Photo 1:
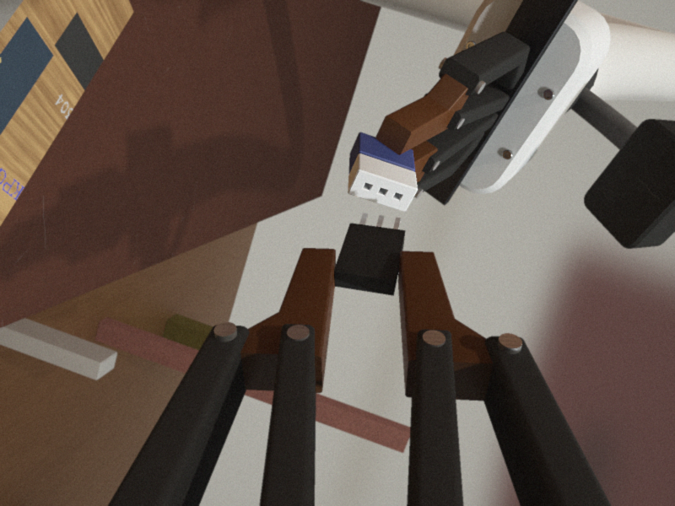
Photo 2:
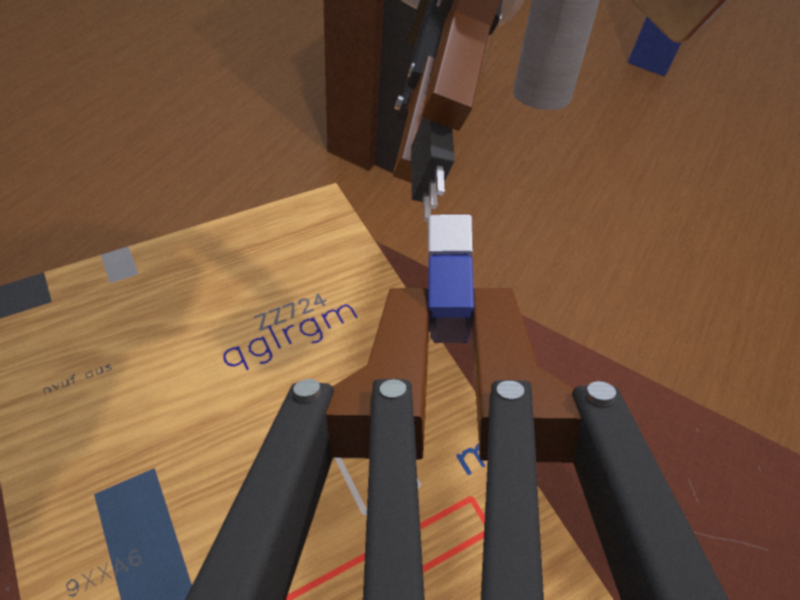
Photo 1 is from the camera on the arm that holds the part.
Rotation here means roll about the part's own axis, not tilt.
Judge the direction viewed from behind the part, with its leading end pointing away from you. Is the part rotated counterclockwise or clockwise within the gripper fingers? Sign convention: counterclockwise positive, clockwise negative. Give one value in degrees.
-1
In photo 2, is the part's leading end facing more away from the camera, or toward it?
toward
